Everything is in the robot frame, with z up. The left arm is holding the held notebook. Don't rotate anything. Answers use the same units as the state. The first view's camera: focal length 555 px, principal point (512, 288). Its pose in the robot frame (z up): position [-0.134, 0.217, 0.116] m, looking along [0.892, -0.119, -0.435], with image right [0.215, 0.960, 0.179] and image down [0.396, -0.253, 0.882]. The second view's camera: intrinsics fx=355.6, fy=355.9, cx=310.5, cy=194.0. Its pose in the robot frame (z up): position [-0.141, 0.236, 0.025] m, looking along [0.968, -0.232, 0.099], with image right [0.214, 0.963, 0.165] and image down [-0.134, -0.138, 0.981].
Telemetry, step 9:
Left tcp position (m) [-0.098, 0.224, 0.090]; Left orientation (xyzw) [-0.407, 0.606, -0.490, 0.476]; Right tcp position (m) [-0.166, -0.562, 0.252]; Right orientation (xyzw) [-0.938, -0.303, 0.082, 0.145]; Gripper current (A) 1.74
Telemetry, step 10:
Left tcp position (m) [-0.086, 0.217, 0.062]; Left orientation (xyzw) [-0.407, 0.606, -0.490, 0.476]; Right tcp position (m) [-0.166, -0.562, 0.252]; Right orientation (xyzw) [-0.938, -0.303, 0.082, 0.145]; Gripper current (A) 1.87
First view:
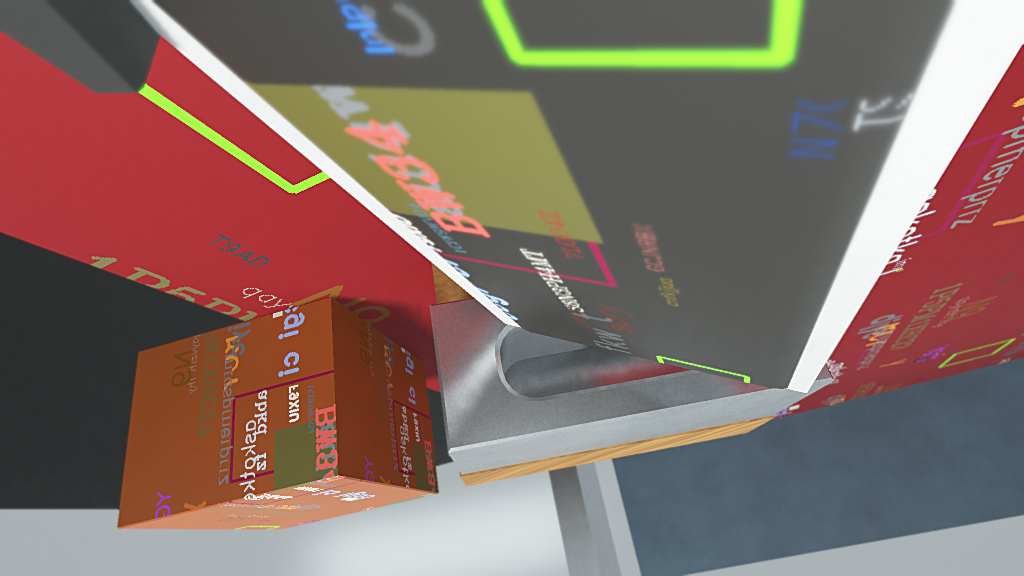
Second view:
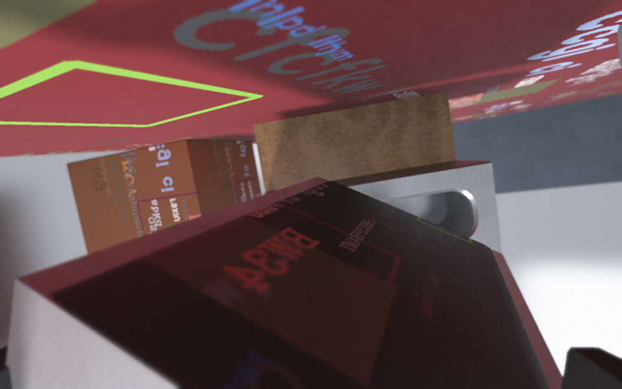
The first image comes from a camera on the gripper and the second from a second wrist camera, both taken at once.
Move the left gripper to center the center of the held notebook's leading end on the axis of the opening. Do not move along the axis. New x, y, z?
[-0.086, 0.217, 0.062]

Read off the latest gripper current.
1.87 A

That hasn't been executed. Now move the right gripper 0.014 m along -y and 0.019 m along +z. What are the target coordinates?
[-0.166, -0.576, 0.271]
